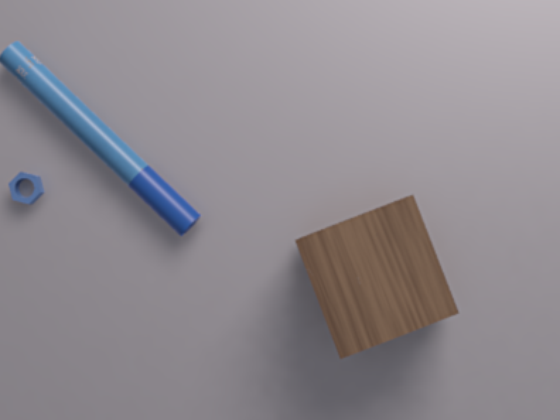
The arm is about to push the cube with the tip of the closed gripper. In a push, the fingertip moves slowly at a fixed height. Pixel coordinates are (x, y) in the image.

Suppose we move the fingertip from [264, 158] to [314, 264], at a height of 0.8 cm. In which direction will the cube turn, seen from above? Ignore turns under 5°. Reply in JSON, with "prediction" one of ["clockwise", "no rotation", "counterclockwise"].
{"prediction": "counterclockwise"}

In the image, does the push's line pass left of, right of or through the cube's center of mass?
Left of it

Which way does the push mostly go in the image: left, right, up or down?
down
